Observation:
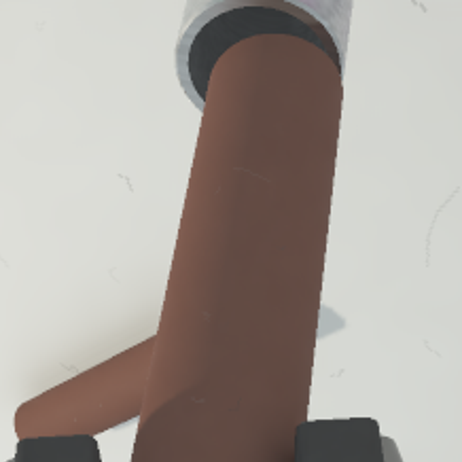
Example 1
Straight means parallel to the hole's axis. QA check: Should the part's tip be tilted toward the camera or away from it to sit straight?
The tip should be tilted 2° toward the camera.
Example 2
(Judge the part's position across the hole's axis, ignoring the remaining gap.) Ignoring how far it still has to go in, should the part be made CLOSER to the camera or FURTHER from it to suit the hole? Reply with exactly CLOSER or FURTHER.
CLOSER
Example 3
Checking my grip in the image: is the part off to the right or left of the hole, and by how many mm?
Right, 2.6 mm
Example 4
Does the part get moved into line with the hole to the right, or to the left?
left
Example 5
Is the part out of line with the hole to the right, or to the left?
right
